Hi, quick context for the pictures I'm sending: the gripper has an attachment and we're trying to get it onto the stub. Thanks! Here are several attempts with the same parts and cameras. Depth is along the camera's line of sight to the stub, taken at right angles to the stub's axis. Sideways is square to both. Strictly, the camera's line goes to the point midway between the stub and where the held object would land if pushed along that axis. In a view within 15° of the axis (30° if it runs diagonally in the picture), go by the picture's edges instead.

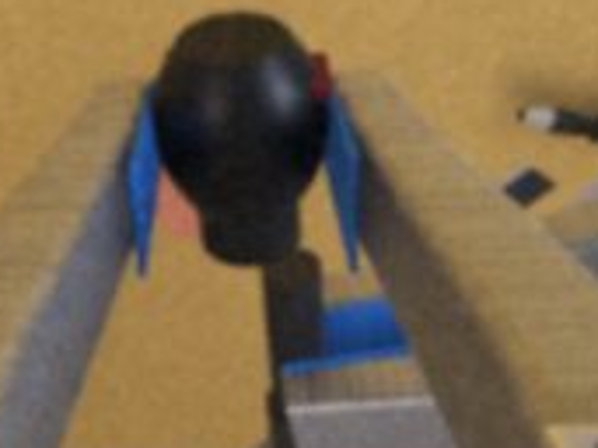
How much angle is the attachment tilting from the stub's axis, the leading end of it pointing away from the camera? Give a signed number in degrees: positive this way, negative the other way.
-2

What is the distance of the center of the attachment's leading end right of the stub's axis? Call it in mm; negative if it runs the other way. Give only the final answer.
-6

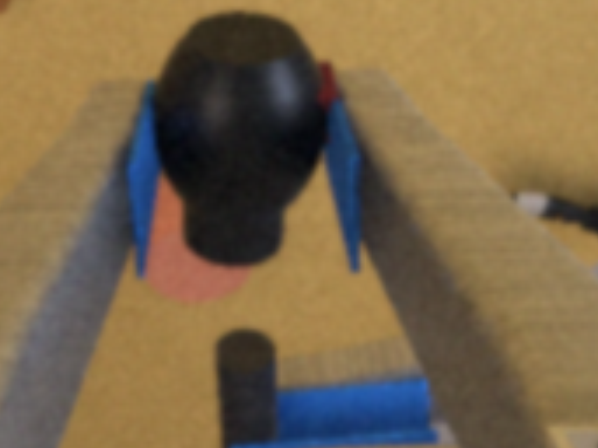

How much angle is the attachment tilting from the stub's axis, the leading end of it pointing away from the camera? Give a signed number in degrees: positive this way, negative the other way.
0

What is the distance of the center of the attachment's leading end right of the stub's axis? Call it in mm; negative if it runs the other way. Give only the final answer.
-1

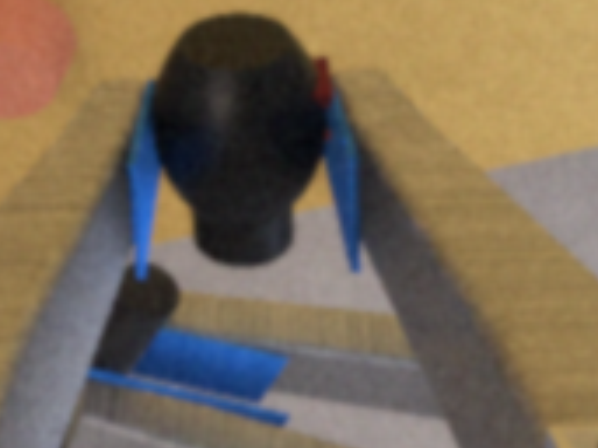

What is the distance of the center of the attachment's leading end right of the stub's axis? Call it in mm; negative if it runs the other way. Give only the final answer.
7

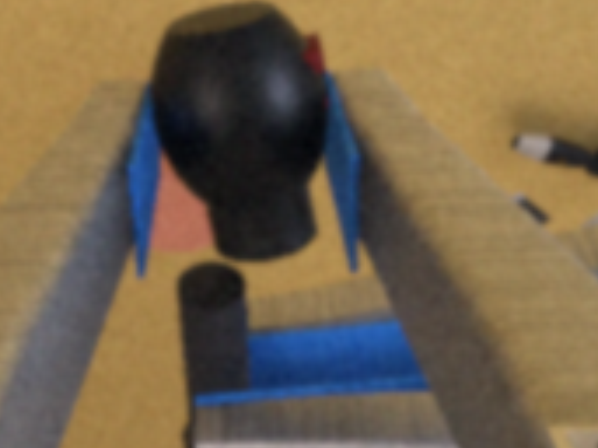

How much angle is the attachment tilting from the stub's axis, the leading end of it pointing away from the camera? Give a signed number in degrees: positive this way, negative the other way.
-16

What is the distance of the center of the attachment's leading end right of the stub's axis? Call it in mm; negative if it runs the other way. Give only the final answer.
9

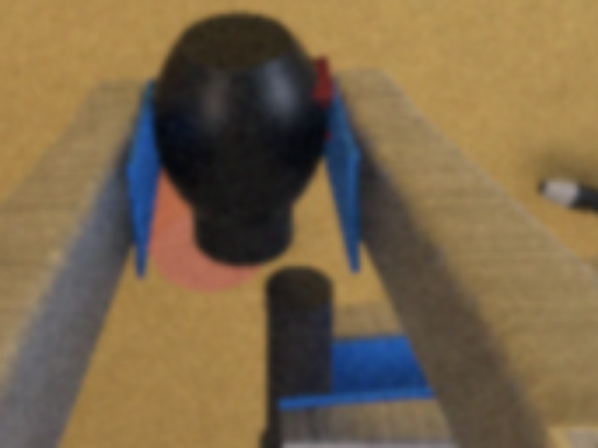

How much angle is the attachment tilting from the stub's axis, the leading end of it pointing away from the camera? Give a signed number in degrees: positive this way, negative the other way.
3

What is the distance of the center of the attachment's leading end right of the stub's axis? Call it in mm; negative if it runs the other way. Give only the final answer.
-9

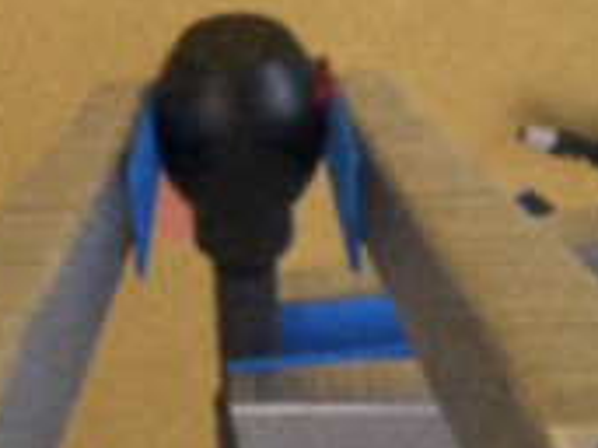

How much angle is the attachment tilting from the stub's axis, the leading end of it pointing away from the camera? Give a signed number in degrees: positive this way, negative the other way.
0

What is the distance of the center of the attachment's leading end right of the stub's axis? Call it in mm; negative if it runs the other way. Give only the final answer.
0

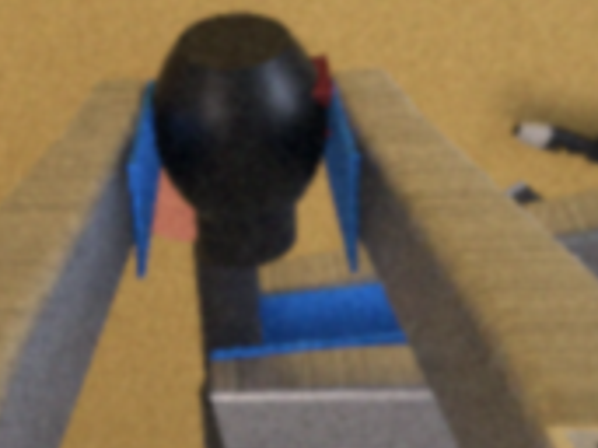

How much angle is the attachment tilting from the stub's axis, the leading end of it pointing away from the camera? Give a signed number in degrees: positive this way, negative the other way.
0

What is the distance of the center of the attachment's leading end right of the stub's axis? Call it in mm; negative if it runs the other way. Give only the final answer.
4

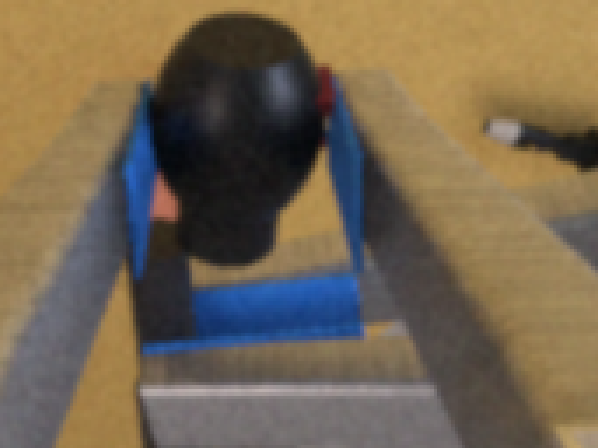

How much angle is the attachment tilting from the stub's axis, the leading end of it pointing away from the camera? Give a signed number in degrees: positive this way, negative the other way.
0

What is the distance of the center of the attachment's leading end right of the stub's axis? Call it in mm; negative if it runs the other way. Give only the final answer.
12
